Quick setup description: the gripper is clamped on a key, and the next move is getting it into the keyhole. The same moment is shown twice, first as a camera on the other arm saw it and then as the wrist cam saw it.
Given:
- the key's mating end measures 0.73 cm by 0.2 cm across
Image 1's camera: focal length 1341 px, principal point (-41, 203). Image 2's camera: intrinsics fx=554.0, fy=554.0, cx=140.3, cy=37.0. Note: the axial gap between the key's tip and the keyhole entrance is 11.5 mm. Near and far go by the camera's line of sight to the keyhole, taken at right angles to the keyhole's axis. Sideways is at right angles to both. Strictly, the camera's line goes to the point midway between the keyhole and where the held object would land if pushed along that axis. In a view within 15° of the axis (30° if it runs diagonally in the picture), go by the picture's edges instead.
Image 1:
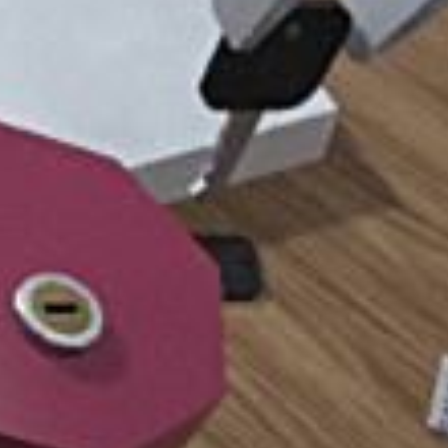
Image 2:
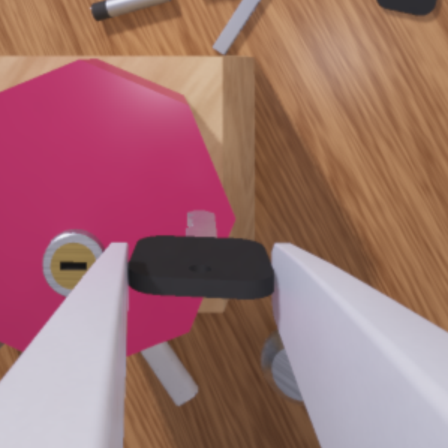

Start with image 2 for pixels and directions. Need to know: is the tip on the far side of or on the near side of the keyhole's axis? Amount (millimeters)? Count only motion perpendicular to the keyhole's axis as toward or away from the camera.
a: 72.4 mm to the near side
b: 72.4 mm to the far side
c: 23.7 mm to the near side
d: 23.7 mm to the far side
c
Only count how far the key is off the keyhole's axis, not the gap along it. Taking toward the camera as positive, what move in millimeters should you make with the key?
-23.7 mm
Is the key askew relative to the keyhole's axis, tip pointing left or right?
right
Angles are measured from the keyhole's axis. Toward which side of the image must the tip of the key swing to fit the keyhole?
Left
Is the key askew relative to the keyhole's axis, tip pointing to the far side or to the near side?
far side
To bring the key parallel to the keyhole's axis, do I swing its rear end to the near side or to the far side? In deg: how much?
2.2 deg to the far side
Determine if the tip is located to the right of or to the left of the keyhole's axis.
right
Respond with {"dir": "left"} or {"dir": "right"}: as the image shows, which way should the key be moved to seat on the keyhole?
{"dir": "left"}
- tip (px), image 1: (198, 201)
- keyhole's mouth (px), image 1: (61, 308)
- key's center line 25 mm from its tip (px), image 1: (244, 113)
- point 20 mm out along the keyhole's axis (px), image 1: (100, 243)
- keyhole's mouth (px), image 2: (73, 266)
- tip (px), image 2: (200, 214)
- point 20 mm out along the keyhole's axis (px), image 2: (60, 296)
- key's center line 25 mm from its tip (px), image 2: (200, 241)
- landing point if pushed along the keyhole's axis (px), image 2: (197, 202)
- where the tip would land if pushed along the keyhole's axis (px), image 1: (175, 236)
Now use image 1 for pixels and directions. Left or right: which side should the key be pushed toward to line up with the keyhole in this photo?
left
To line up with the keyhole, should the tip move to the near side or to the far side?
near side
